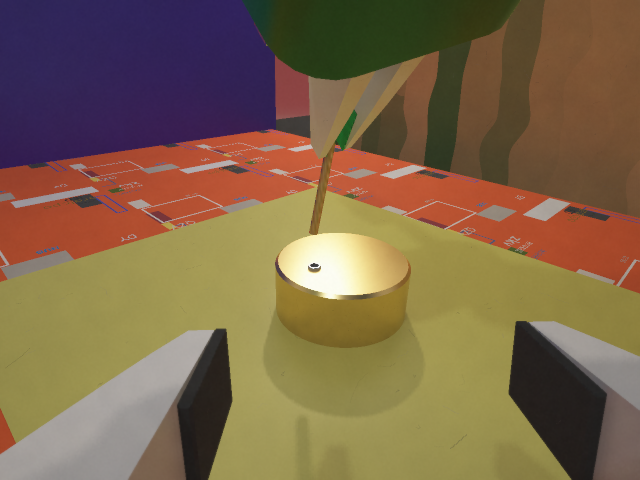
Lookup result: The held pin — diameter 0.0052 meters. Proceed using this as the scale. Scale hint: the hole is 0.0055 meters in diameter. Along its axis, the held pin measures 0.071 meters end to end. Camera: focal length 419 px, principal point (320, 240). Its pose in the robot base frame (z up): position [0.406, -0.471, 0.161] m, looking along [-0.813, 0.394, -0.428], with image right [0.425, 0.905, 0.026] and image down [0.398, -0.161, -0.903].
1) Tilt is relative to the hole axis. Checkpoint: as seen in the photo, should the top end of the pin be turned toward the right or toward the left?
left
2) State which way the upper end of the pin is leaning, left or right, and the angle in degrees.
Right, 9 degrees
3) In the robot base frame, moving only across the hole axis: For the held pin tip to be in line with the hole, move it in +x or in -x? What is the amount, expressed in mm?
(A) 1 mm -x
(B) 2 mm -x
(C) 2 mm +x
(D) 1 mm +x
C
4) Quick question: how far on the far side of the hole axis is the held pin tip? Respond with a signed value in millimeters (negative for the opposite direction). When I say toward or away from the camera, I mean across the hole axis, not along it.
2
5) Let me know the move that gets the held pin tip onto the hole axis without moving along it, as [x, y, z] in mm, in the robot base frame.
[1.9, 0.4, 0.0]
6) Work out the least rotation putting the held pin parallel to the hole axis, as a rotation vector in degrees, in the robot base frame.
[10, 0, 0]
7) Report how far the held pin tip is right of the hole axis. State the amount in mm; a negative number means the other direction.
-1
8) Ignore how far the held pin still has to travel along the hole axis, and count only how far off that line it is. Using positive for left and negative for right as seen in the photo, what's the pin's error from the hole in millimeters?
+1 mm
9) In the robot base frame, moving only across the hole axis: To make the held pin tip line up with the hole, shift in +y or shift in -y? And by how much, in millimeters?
0 mm
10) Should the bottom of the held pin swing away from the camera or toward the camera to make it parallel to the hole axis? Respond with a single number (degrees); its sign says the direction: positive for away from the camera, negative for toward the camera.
5
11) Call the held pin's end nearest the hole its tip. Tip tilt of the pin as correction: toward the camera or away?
As correction, the tip should be tilted 5° away from the camera.
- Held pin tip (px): (313, 233)
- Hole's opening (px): (314, 265)
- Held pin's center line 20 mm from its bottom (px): (319, 201)
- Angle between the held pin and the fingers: 49°
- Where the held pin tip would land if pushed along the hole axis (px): (312, 264)
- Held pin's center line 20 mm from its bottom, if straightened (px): (313, 201)
